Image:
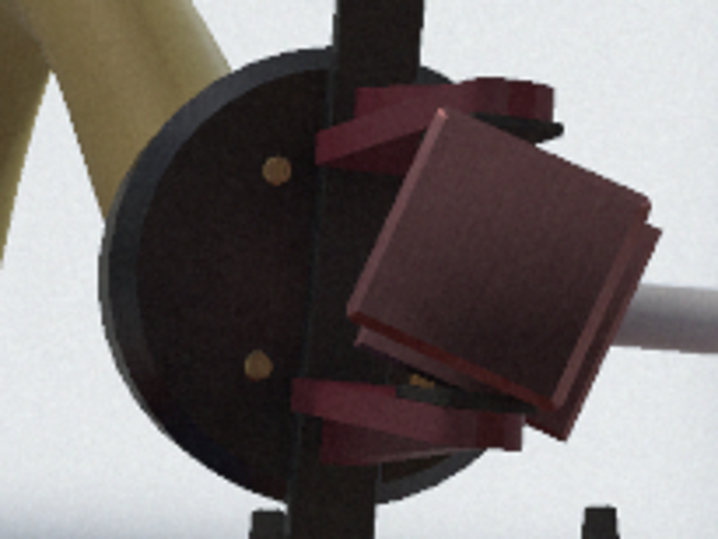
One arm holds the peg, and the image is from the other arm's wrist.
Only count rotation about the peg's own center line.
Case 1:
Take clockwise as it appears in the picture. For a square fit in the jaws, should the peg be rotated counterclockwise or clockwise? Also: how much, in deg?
counterclockwise, 19°
